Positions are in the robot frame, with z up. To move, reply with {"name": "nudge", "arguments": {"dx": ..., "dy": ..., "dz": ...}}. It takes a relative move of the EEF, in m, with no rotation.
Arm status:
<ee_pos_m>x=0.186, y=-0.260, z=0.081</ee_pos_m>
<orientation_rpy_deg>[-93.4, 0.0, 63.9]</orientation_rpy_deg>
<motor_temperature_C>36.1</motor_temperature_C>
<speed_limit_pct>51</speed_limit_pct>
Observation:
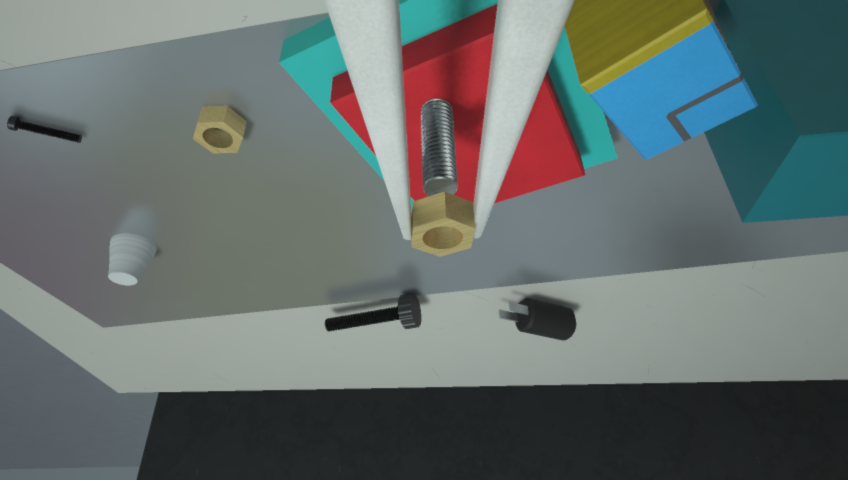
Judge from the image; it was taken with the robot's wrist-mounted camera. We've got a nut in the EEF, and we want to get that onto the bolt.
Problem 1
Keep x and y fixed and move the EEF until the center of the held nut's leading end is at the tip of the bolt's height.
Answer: {"name": "nudge", "arguments": {"dx": 0.000, "dy": 0.000, "dz": -0.009}}

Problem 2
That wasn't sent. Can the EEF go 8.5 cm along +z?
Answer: {"name": "nudge", "arguments": {"dx": 0.000, "dy": 0.000, "dz": 0.085}}

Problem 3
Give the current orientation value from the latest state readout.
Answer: [-93.4, 0.0, 63.9]
